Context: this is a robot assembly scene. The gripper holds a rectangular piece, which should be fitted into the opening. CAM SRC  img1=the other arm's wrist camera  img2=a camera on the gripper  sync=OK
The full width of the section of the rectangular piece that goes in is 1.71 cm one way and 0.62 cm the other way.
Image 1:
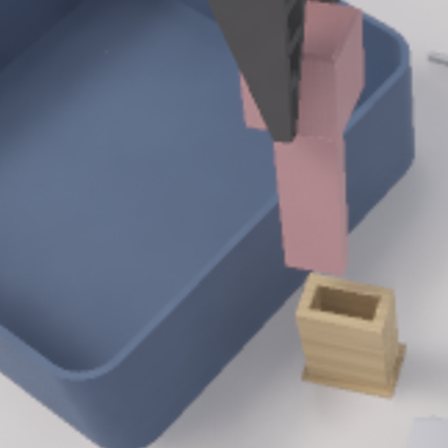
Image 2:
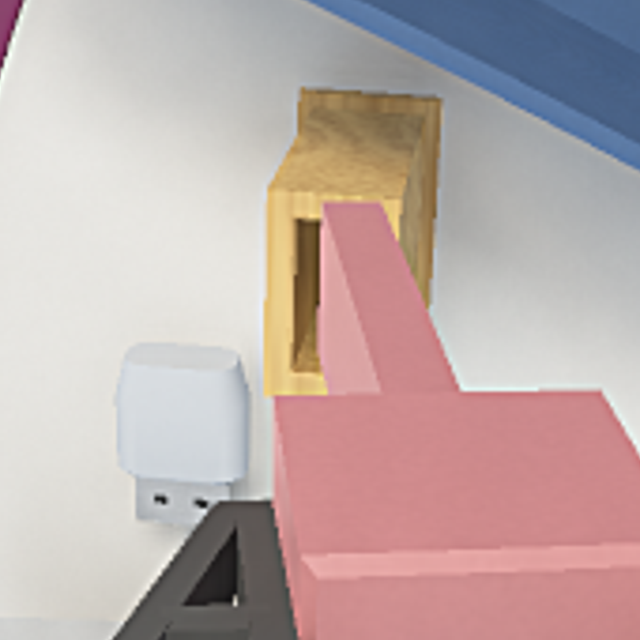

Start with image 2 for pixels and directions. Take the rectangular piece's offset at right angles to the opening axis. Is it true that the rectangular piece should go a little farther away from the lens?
Yes
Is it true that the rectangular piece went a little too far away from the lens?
No
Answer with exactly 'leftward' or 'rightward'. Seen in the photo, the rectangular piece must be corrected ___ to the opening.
leftward
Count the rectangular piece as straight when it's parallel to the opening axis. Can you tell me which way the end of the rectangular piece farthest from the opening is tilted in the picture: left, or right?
Right
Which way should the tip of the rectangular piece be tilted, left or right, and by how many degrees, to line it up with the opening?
Right, 13 degrees
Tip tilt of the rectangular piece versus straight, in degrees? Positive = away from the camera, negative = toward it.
+5°
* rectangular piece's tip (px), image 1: (317, 263)
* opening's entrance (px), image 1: (344, 302)
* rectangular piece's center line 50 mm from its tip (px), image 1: (307, 119)
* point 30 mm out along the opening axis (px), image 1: (335, 244)
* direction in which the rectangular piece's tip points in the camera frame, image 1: [-0.02, 0.66, 0.75]
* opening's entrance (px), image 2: (329, 301)
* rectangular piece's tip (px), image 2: (348, 277)
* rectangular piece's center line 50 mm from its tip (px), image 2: (422, 509)
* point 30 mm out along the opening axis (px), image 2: (287, 416)
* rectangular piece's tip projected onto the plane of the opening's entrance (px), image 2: (362, 237)
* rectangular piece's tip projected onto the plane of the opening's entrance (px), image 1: (321, 287)
